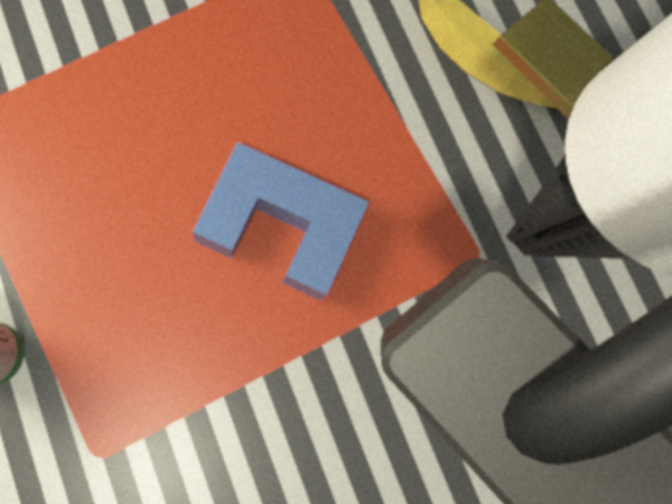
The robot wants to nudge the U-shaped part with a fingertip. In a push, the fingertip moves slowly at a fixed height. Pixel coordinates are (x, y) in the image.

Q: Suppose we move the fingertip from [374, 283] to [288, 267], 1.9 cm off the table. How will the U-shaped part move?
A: It slides, and turns clockwise by about 25° (seen from above).

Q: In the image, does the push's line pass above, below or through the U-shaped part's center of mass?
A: Below it

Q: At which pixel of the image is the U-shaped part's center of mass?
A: [281, 216]
